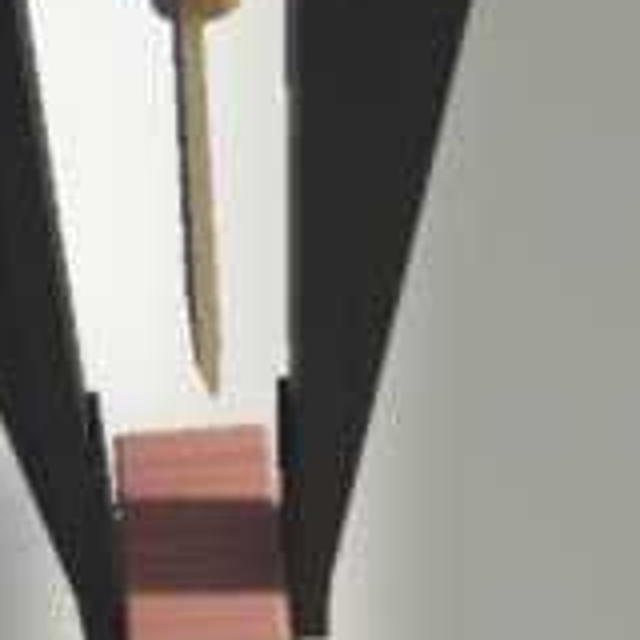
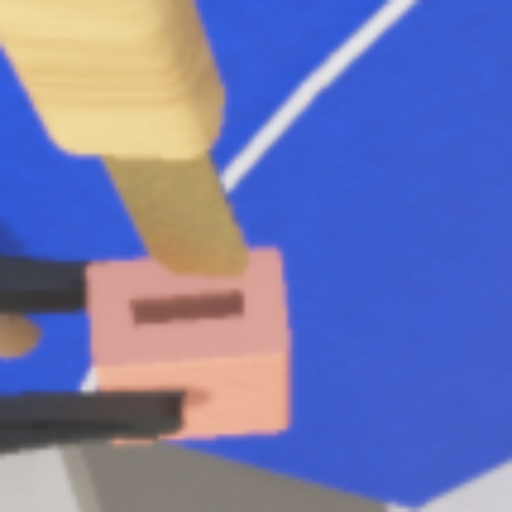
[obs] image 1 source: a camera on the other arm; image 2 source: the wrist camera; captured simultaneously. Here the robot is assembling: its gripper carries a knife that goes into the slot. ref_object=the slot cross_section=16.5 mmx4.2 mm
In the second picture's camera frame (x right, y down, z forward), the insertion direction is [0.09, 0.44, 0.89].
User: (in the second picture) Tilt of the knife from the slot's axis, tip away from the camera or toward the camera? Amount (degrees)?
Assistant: away, 1.5°
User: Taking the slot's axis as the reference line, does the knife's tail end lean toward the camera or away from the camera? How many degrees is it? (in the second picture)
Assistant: toward, 1.5°
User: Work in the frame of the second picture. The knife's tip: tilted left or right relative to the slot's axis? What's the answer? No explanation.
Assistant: right
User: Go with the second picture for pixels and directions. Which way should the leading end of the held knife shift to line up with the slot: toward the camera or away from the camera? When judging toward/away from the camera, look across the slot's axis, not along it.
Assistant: away
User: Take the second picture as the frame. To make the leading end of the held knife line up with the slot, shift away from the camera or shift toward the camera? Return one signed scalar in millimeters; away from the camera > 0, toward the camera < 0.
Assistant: 2.3
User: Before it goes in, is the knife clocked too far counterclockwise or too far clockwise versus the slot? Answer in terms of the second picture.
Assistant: clockwise
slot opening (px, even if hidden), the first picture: (196, 499)
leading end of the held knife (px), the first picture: (206, 382)
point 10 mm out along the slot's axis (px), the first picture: (190, 421)
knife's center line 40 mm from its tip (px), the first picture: (190, 76)
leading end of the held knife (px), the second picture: (208, 274)
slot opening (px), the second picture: (187, 307)
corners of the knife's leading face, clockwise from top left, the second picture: (175, 270), (242, 274), (241, 279), (174, 274)
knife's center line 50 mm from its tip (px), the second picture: (144, 127)
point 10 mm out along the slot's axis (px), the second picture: (184, 281)
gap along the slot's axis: 17.3 mm
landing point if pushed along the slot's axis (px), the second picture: (211, 320)
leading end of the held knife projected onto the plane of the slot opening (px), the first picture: (217, 514)
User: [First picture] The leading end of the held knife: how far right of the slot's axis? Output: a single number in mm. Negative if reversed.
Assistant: 2.2
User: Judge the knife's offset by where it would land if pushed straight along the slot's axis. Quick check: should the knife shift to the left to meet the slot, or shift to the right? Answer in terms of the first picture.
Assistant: It should shift to the left.
